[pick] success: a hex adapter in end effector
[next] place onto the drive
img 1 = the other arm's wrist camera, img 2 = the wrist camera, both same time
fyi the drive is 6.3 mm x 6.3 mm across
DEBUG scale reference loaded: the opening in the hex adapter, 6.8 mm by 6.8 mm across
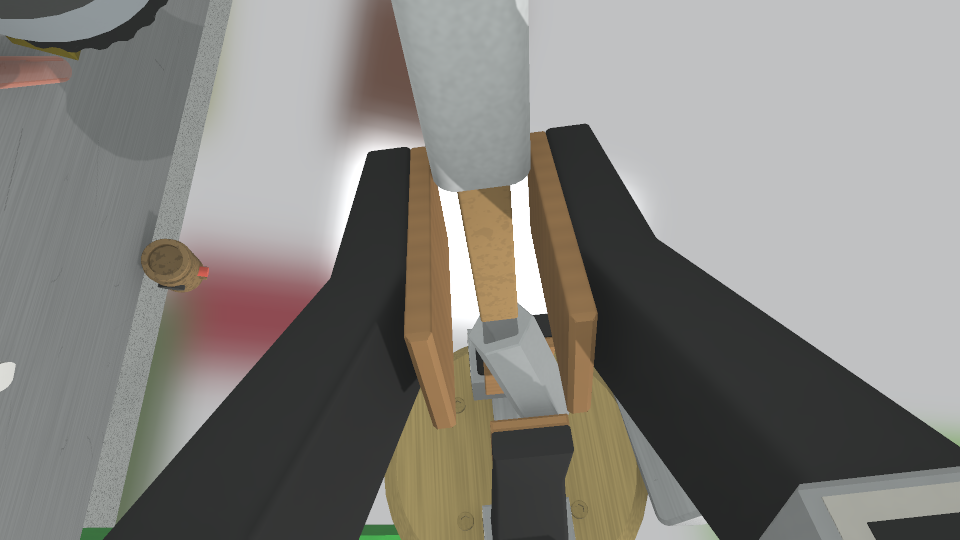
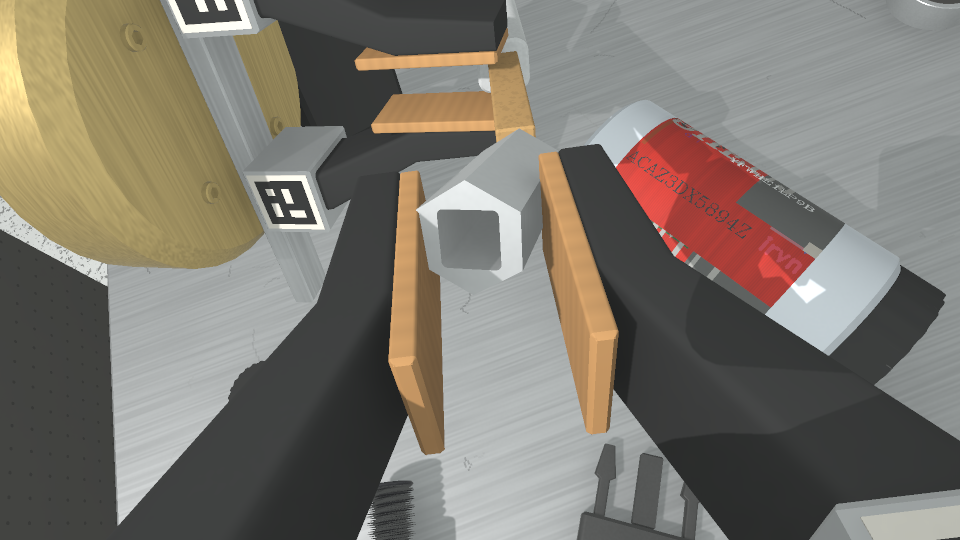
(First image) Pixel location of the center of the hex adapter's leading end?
(499, 325)
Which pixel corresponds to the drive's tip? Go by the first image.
(497, 304)
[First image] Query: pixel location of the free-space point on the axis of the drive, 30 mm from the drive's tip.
(506, 371)
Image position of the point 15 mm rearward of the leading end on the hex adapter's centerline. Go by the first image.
(526, 371)
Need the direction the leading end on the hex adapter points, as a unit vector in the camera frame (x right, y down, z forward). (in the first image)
[-0.37, -0.68, -0.63]
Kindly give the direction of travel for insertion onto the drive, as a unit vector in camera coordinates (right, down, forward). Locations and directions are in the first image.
[-0.09, -0.54, -0.84]
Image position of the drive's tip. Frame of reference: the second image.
(516, 146)
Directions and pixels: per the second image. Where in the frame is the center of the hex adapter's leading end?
(521, 171)
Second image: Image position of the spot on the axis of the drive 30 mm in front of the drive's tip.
(536, 263)
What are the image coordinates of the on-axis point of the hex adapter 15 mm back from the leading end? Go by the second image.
(498, 202)
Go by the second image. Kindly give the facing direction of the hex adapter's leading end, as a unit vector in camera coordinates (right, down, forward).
[0.26, -0.41, 0.87]
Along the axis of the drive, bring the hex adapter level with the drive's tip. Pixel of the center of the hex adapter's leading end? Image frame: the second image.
(516, 147)
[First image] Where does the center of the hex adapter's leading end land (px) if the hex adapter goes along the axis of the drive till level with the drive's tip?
(497, 304)
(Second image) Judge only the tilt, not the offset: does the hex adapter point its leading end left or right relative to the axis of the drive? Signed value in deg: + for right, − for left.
+14
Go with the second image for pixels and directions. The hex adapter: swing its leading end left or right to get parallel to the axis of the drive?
Left
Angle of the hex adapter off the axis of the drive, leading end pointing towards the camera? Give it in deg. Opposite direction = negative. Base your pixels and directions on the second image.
-18
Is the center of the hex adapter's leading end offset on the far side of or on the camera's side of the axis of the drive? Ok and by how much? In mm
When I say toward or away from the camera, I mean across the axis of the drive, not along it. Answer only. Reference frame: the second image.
0.1 mm to the far side
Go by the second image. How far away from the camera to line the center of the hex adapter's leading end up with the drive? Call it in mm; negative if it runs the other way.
-0.1
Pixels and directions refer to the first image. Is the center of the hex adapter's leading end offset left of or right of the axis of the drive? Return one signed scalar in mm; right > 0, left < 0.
-0.1
